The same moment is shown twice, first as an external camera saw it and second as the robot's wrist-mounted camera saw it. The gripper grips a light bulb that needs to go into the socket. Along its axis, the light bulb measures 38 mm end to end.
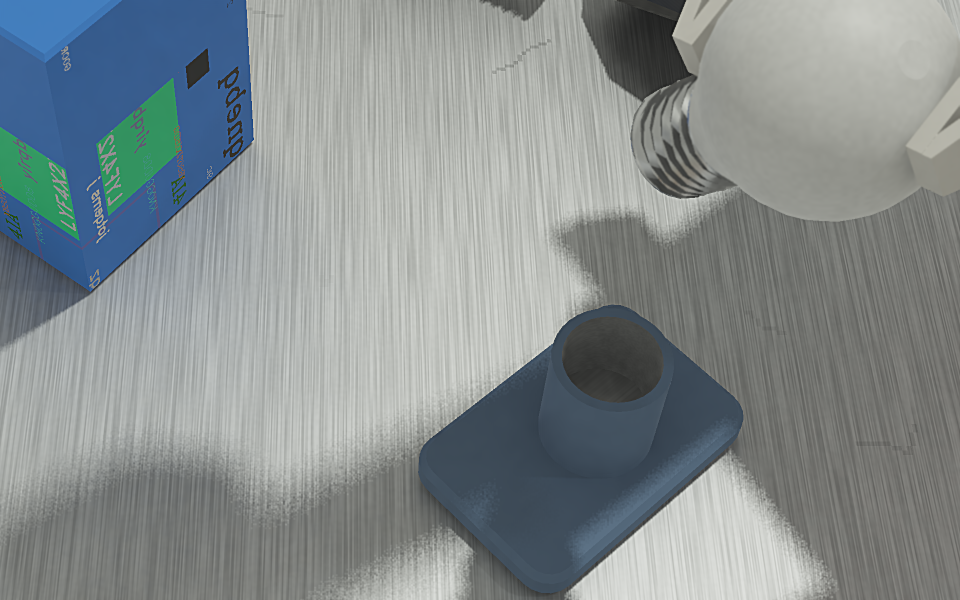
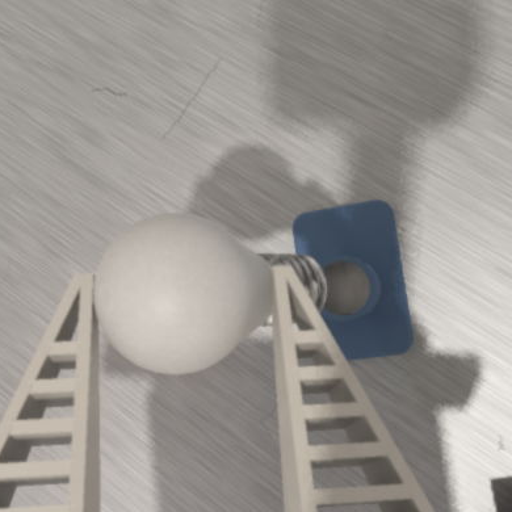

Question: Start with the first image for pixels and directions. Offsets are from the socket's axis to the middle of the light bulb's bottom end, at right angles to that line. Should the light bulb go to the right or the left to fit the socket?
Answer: It should go to the left.
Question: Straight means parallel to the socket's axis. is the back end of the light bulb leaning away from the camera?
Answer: no
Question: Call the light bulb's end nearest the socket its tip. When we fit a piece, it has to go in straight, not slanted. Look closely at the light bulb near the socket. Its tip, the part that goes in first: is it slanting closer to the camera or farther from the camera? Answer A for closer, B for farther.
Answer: B
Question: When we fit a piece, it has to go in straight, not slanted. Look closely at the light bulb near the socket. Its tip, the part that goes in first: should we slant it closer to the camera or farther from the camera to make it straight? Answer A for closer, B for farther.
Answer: A
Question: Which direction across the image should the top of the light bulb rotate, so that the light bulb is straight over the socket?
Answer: Left
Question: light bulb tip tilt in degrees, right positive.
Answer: -27
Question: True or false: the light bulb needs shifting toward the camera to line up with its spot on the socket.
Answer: False
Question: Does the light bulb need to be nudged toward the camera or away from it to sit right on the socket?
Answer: Away from it
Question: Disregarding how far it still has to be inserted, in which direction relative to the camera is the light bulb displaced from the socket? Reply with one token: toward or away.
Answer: toward
